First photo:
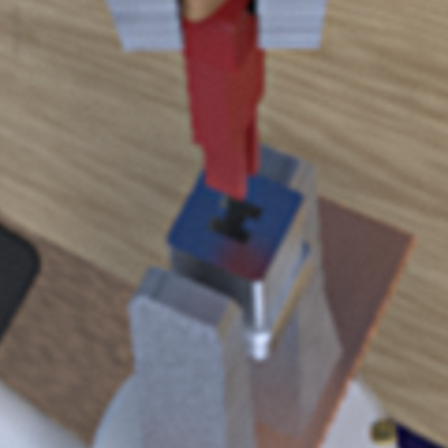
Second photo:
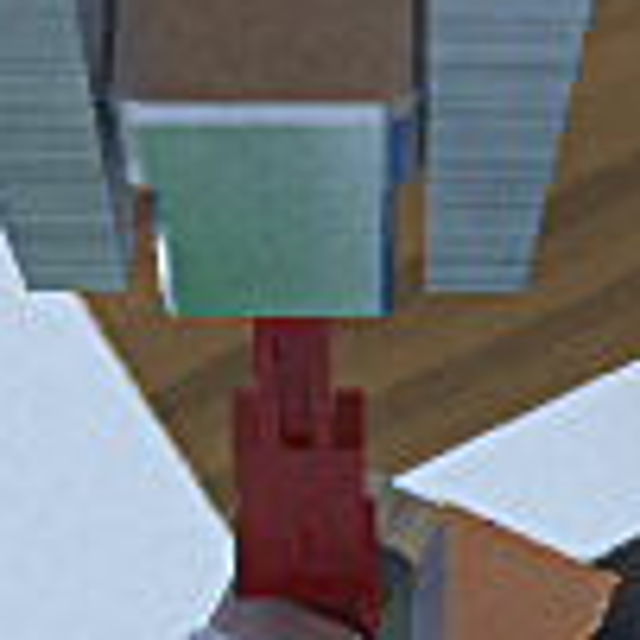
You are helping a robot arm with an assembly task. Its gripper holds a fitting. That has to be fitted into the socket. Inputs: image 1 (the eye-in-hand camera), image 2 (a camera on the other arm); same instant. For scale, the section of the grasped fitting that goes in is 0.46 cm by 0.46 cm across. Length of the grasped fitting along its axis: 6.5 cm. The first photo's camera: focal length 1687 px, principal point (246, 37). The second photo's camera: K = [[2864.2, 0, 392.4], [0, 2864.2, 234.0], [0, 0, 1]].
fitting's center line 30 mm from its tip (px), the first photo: (225, 51)
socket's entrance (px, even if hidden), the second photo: (281, 216)
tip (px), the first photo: (232, 176)
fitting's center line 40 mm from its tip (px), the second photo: (307, 563)
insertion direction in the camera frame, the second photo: [0.00, -0.48, -0.88]
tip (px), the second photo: (290, 312)
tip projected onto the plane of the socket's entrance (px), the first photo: (235, 217)
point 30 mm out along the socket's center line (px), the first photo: (227, 106)

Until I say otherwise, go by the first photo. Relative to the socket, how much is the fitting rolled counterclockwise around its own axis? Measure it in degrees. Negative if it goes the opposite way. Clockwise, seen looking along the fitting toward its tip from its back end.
0
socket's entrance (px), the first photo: (235, 218)
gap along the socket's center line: 0.0119 m
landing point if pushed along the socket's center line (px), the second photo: (284, 216)

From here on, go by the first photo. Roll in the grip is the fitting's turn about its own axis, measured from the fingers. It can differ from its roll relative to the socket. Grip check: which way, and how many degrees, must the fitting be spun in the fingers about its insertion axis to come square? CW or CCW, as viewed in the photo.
CCW 26°

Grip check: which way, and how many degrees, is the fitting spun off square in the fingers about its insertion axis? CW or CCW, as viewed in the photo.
CW 26°
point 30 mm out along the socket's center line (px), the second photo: (297, 439)
